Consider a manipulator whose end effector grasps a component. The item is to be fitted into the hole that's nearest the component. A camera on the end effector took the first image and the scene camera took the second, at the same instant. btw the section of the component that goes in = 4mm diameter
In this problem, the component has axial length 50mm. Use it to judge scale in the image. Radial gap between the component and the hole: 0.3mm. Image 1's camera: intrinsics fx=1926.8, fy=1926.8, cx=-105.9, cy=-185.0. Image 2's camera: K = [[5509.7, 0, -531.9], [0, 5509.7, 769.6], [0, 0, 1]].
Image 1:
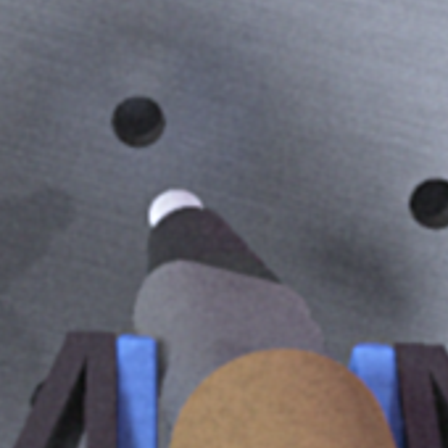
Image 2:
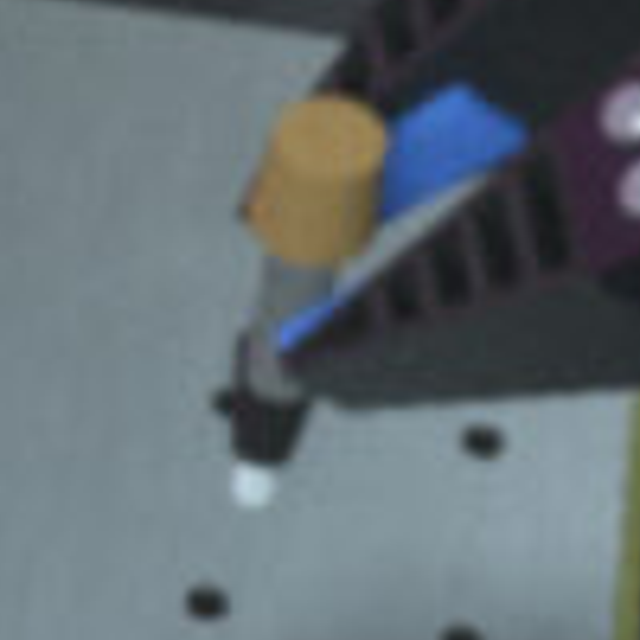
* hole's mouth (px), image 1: (138, 122)
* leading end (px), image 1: (176, 214)
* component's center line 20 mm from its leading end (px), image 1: (221, 319)
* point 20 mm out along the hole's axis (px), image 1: (154, 196)
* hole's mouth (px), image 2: (207, 603)
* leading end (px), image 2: (252, 491)
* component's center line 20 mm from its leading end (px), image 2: (282, 355)
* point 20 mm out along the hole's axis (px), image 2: (233, 485)
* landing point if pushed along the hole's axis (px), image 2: (230, 586)
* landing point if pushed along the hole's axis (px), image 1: (161, 153)
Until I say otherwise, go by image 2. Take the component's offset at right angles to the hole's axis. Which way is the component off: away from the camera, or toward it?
away
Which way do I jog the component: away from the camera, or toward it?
toward
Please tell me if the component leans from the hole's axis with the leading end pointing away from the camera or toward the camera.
toward
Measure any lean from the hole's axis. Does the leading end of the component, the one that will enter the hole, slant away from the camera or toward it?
toward
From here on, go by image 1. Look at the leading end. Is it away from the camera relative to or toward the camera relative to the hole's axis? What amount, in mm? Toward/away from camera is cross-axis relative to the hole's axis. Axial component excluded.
away, 3 mm
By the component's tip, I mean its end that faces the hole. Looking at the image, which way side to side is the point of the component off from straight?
Left
